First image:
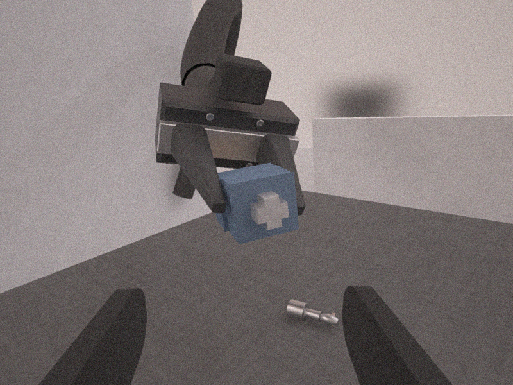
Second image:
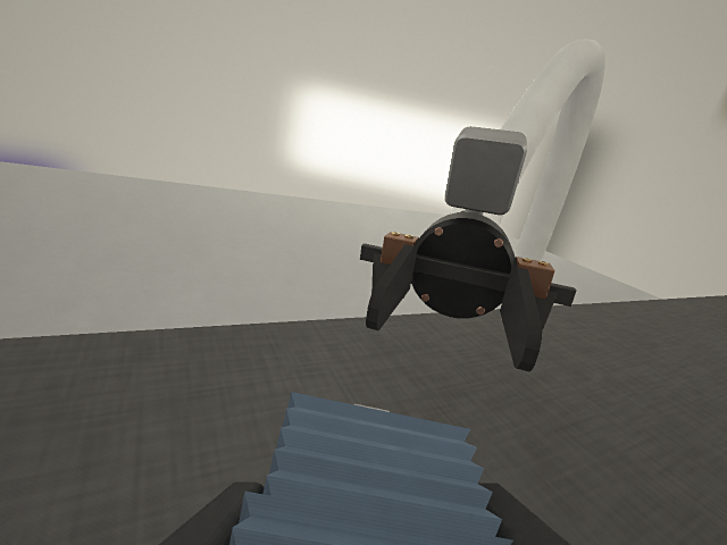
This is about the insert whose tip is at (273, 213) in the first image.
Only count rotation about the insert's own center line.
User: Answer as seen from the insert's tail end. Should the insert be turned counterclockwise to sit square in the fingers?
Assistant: Yes
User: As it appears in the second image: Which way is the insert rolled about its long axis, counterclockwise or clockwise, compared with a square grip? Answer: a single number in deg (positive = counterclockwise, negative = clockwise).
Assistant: -14.7
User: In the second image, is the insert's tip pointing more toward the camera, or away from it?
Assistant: Away
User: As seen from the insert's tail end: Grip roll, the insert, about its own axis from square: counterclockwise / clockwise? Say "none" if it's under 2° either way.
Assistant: Clockwise
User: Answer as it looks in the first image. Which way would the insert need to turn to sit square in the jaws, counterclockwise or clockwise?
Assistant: Clockwise
